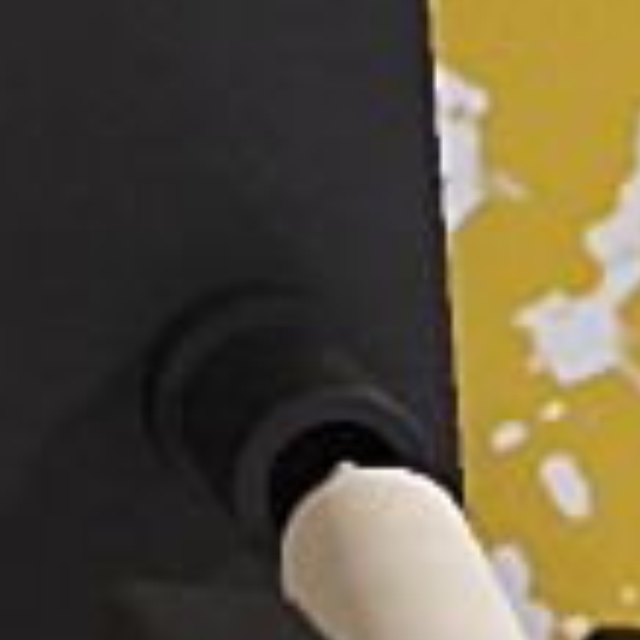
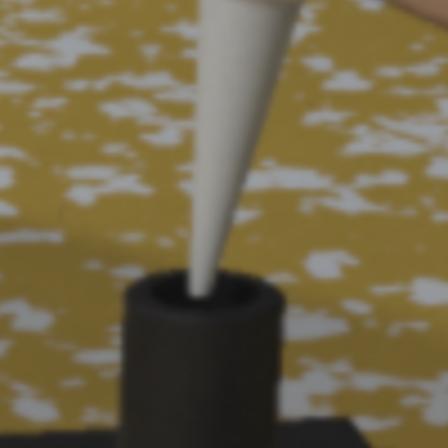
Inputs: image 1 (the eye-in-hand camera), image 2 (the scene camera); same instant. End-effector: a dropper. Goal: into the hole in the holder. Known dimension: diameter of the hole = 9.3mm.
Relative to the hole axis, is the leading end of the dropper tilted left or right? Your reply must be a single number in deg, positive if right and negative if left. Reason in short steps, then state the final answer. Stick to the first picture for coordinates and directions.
Leading end at [344, 475]
30 mm back along its center line: [380, 571]
If it were straight, that would be at [439, 582]
The difference has a component of 59.0 px left
At about 17.48 px/mm, that's 59.0 / 17.48 = 3.4 mm
Its back end leans asin(3.4 / 30) = 7° that way, so its leading end points right
Answer: 7
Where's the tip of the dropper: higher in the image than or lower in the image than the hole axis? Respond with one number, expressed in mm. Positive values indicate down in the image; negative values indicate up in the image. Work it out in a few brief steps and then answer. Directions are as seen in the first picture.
Leading end at [344, 475], hole at [335, 488]
Gap along the axis ≈ 0.2 mm
Pushed straight in, it lands at [344, 474]
Its miss has a component of 13.4 px up in the image
Scale that way ≈ 14.72 px/mm
Offset = 13.4 / 14.72 = 0.9 mm
Answer: -0.9
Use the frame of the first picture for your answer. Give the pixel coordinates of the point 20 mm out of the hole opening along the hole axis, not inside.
[393, 557]
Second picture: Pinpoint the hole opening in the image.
[204, 292]
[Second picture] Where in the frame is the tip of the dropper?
[199, 292]
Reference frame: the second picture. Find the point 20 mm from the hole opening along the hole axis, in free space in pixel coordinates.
[217, 52]
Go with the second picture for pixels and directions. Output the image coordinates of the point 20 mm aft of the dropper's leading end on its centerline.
[240, 55]
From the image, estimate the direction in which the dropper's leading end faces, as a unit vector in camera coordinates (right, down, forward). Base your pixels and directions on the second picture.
[-0.11, 0.86, 0.50]
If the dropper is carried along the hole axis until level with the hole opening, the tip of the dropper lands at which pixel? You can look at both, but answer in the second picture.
[199, 295]
